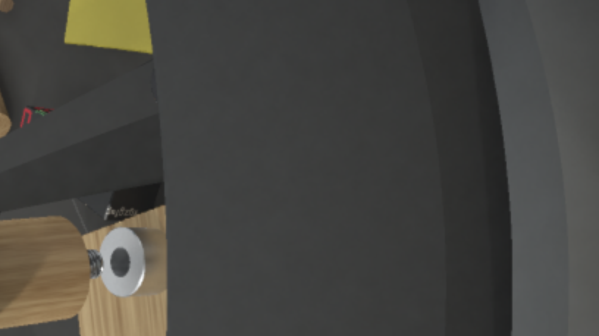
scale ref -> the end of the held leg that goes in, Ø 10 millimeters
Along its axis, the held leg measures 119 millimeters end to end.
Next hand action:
Tilt the held leg's rear end 4° toward the top of the picture and 2° to the near side, pivoting on its leading end. Then push it straight in.

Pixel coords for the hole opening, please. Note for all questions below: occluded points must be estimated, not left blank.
x=120, y=262

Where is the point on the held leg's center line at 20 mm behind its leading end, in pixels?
x=45, y=269

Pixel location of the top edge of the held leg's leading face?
x=94, y=249

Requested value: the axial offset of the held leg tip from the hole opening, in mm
11.2

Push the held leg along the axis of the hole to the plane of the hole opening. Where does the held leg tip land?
x=119, y=262

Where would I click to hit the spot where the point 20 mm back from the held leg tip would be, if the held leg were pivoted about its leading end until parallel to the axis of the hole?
x=46, y=264
